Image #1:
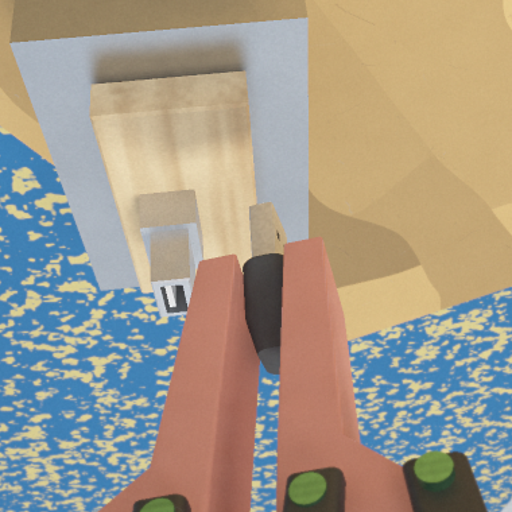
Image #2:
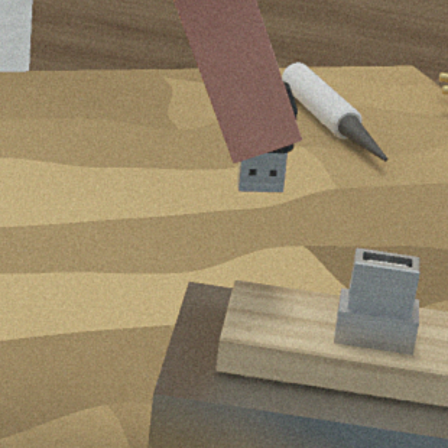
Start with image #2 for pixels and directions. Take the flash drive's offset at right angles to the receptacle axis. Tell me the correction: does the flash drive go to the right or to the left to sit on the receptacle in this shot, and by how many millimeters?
To the right, 34.7 millimeters
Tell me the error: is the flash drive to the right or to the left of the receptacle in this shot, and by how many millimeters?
To the left, 34.7 millimeters
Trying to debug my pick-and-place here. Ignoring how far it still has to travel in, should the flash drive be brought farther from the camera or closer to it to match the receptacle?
Closer
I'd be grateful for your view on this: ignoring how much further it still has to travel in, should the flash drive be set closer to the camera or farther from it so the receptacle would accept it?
closer
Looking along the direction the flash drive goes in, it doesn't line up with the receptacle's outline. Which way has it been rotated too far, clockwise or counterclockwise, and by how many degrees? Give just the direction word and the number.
counterclockwise 12
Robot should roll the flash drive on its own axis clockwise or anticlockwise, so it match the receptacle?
clockwise
